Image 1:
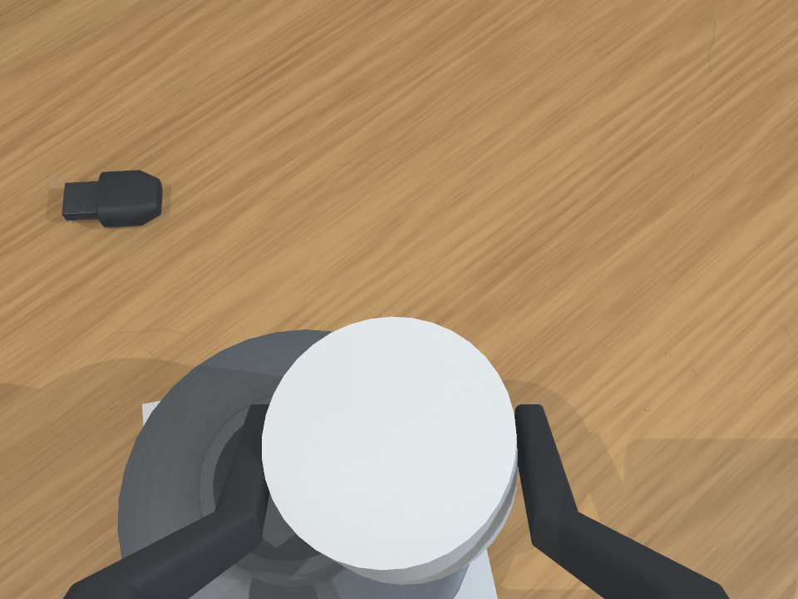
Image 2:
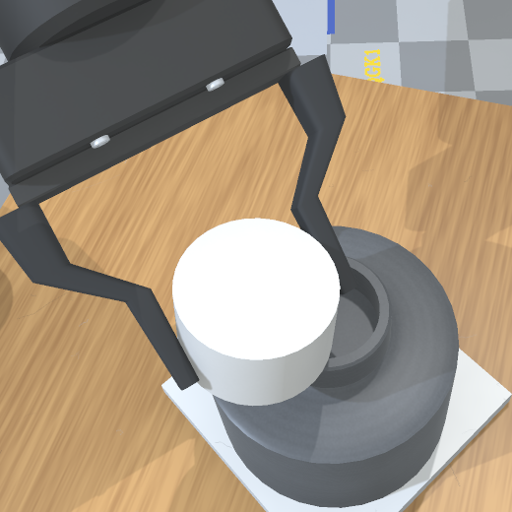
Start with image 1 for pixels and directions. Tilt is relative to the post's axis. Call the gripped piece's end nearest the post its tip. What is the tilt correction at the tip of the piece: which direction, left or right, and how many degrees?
Left, 8°
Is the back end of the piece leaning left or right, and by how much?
Left, 8°
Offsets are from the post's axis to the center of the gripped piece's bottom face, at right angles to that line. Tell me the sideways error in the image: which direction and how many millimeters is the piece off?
Right, 24.0 mm
